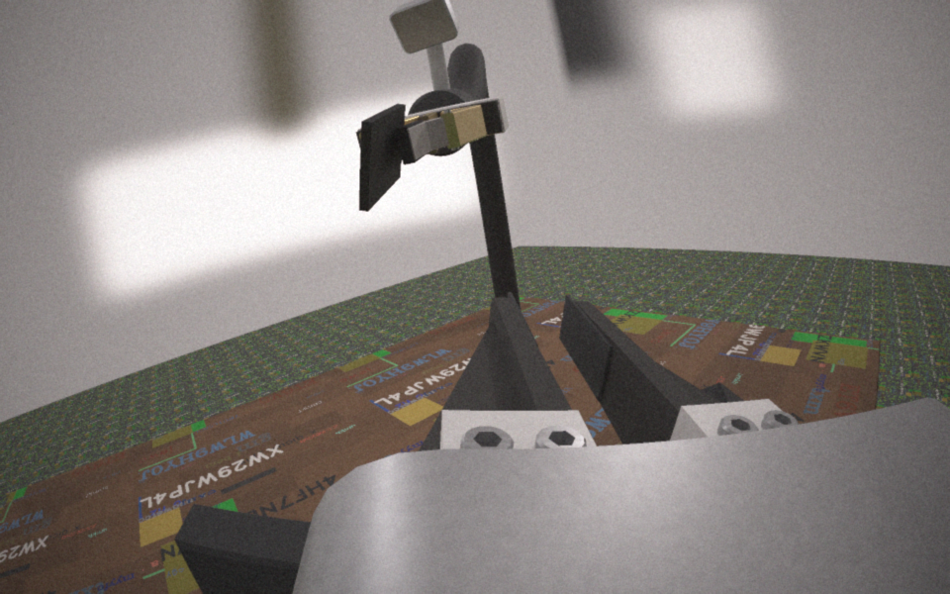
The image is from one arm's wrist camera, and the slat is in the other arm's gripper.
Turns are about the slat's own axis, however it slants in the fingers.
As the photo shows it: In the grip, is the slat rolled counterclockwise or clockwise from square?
clockwise
